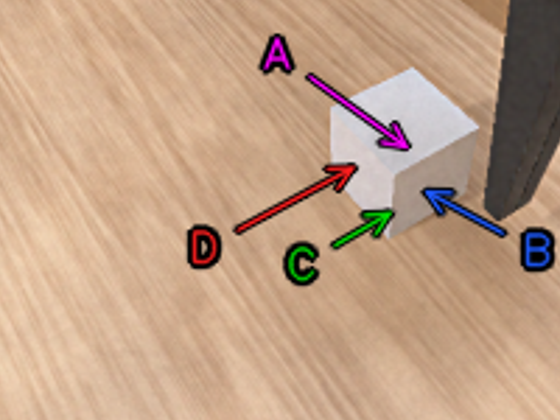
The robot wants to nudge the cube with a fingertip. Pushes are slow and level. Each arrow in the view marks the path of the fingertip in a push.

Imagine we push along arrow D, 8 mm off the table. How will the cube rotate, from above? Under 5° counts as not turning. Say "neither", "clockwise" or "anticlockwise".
clockwise
